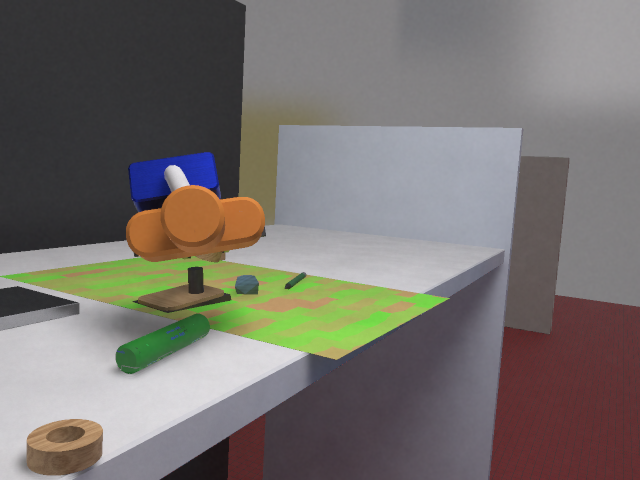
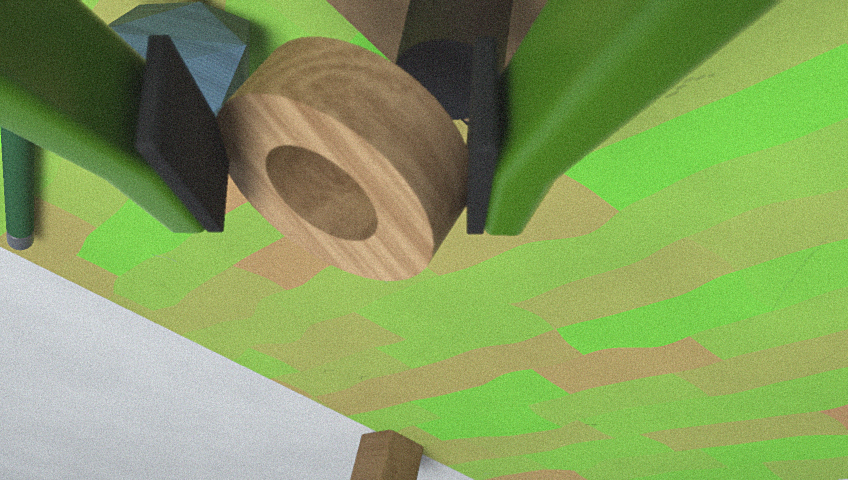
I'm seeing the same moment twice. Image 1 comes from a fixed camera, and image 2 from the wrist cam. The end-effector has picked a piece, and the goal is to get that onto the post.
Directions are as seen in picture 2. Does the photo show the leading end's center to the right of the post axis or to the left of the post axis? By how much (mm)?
left, 9 mm
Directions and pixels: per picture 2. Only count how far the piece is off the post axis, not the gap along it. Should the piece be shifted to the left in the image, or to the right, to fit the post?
It should be shifted to the right.
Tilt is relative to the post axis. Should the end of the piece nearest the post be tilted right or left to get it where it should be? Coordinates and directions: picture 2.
left
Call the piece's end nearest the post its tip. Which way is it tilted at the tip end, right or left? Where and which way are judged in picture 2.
right
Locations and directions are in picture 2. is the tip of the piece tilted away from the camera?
no
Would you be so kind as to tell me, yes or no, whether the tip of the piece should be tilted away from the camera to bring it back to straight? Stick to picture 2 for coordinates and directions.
Yes
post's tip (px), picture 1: (195, 268)
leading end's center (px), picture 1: (204, 256)
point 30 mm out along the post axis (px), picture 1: (194, 239)
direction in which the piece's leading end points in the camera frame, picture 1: [-0.35, 0.93, 0.10]
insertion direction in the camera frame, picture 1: [0.00, 0.98, 0.18]
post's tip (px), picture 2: (447, 81)
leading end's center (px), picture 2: (366, 136)
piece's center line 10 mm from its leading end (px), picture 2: (325, 189)
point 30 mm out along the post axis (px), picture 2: (414, 259)
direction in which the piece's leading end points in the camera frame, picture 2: [0.48, -0.72, 0.50]
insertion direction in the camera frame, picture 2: [0.14, -0.81, 0.57]
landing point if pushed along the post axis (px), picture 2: (382, 72)
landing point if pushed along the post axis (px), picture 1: (204, 268)
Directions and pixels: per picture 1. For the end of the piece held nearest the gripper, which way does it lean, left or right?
right
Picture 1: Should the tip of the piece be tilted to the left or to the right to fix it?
The tip should be tilted to the right.
